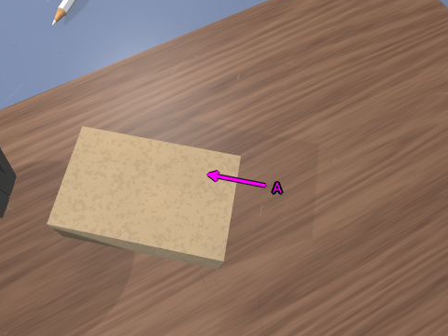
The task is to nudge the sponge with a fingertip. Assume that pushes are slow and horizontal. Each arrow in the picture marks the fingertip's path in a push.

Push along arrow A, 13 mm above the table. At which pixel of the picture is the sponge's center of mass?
(149, 197)

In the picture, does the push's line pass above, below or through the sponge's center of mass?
Above it

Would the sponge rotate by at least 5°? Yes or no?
Yes
